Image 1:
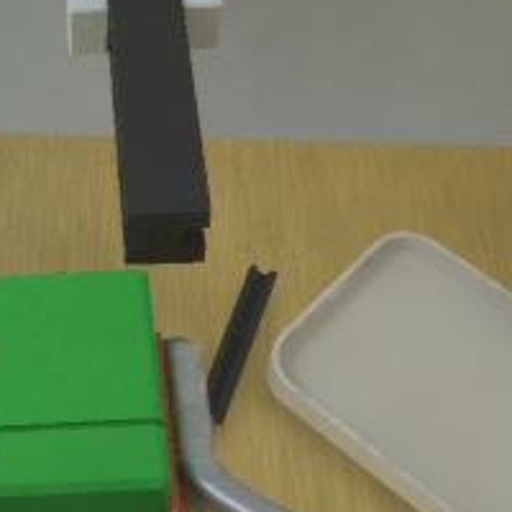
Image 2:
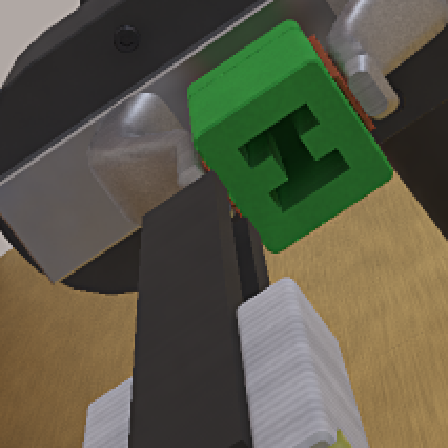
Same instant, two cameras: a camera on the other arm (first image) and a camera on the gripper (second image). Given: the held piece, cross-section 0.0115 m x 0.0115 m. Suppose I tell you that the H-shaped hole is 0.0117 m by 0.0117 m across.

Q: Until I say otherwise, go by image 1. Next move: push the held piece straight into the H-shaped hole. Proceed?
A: Not yet. Shift the held piece 1.48 cm left and 0.17 cm away from the camera. Then slide it straight in.
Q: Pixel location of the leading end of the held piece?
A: (166, 239)
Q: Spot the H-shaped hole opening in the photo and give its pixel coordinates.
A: (67, 318)
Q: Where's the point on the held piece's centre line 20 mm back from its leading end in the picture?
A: (155, 135)
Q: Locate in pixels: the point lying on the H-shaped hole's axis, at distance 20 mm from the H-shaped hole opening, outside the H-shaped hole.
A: (60, 206)
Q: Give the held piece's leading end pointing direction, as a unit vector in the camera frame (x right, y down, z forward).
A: [0.02, 0.84, -0.54]
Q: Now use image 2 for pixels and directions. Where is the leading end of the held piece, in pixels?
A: (201, 226)
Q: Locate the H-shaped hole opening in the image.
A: (294, 158)
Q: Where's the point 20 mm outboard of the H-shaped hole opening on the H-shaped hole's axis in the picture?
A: (311, 204)
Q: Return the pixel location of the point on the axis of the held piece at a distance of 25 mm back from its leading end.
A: (207, 302)
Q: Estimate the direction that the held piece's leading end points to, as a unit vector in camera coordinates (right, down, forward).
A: [-0.01, -0.20, 0.98]
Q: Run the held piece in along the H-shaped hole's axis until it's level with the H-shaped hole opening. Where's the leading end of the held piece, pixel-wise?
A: (198, 200)
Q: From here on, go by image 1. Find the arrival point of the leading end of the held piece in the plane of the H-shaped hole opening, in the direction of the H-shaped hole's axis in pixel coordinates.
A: (174, 301)
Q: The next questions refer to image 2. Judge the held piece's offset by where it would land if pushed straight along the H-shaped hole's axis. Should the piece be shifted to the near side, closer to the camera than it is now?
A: Yes
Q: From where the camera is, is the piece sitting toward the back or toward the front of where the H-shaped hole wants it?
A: back
